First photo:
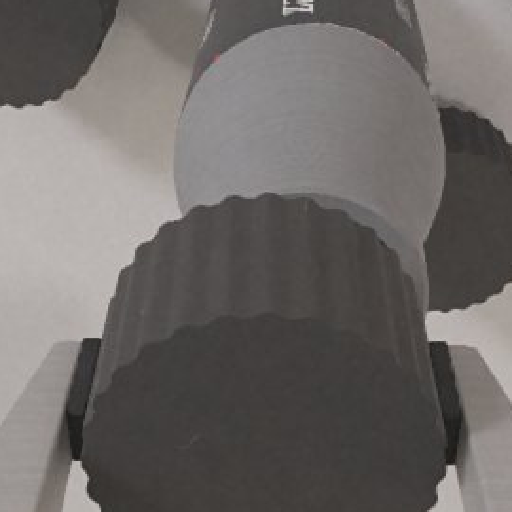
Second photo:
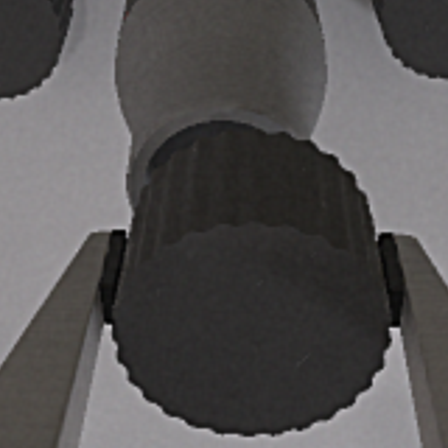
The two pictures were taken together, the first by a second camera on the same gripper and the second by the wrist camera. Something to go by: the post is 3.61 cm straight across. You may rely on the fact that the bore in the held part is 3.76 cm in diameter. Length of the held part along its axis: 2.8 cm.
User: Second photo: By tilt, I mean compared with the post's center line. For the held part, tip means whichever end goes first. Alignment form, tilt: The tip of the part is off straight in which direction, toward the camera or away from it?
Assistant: The tip is off straight by 2° away from the camera.
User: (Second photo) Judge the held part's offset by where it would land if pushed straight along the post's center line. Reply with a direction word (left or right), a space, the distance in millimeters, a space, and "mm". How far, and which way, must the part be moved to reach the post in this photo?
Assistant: left 5.4 mm
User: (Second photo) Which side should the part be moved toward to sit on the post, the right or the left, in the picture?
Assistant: left
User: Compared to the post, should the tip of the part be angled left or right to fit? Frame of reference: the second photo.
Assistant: Left.
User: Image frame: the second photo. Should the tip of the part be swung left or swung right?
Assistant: It should be swung left.
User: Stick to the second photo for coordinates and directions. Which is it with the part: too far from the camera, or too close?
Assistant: Too far from the camera, 1.9 mm.
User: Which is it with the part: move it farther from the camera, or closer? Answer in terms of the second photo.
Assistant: Move it closer to the camera, 1.9 mm.
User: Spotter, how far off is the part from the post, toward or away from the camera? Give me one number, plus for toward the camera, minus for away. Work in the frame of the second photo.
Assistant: -1.9 mm
